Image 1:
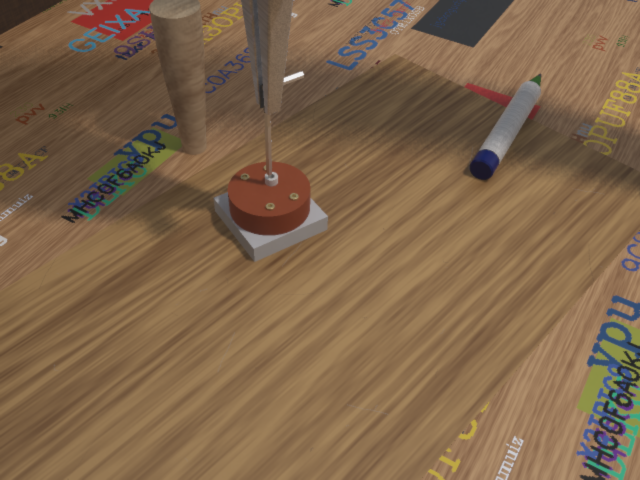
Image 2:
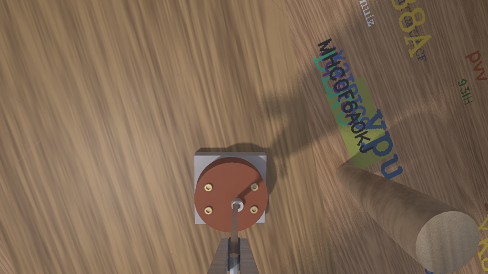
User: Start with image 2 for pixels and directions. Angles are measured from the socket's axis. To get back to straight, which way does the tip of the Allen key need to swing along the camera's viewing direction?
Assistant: Toward the camera
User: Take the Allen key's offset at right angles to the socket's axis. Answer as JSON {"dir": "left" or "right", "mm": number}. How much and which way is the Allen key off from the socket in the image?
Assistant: {"dir": "left", "mm": 1.4}
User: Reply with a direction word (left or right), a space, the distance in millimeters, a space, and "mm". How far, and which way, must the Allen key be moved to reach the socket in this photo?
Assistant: right 1.4 mm
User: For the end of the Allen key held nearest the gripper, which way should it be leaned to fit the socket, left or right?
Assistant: right
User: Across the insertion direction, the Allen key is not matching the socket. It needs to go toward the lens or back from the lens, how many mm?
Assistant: Back from the lens, 2.6 mm.
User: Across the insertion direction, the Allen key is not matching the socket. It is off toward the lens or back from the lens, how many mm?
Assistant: Toward the lens, 2.6 mm.
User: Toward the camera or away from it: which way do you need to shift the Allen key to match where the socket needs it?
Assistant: Away
